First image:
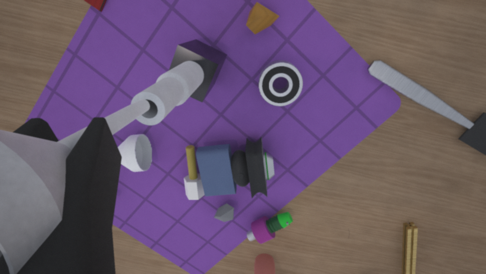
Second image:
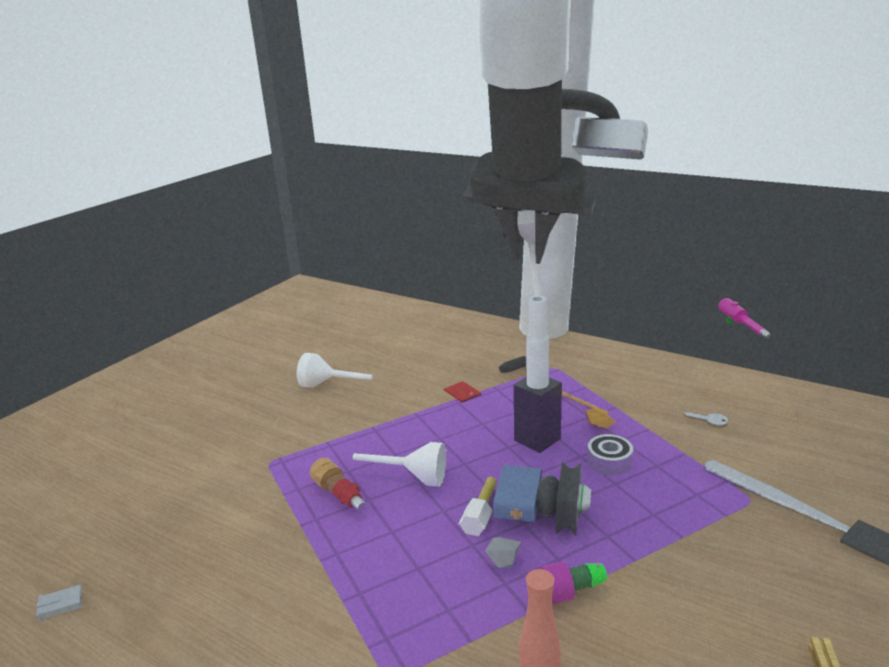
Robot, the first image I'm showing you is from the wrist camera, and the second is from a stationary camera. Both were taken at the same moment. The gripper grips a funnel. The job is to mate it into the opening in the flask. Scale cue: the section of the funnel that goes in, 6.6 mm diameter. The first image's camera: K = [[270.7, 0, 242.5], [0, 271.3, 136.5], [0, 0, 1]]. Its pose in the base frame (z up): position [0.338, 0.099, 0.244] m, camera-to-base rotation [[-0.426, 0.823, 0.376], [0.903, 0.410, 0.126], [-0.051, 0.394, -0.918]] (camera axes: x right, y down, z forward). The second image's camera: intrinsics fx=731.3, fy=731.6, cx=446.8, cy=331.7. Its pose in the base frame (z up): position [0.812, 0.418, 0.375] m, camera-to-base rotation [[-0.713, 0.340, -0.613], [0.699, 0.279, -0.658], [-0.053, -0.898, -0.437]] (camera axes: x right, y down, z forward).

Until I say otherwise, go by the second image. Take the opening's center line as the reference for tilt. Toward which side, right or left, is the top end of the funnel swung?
left
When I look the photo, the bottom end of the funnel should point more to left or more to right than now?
left
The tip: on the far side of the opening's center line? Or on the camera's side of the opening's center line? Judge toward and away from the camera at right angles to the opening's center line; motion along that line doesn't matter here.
far side
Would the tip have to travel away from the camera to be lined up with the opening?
no
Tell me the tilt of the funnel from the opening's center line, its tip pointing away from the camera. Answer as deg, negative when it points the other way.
-1
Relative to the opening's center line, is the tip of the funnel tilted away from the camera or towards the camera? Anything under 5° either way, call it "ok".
ok
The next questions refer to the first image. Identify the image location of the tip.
[143, 105]
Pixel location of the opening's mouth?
[147, 109]
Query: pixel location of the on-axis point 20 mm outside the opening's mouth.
[126, 126]
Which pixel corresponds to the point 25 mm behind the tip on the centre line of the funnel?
[106, 127]
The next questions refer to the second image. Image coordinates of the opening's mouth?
[537, 298]
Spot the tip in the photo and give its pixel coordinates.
[538, 294]
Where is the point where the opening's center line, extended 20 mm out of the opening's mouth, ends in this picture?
[537, 275]
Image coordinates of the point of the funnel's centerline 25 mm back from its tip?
[535, 265]
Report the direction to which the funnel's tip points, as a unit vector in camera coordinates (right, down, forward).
[0.15, 0.90, 0.41]
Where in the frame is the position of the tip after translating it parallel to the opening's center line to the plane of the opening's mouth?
[538, 297]
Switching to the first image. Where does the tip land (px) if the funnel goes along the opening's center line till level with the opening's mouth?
[146, 103]
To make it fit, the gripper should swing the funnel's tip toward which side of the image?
Left
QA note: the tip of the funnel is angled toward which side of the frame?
Right
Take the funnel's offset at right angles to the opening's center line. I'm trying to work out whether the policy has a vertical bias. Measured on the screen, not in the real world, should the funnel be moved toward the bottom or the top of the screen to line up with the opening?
Bottom
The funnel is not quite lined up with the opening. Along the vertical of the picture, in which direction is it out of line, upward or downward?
Upward
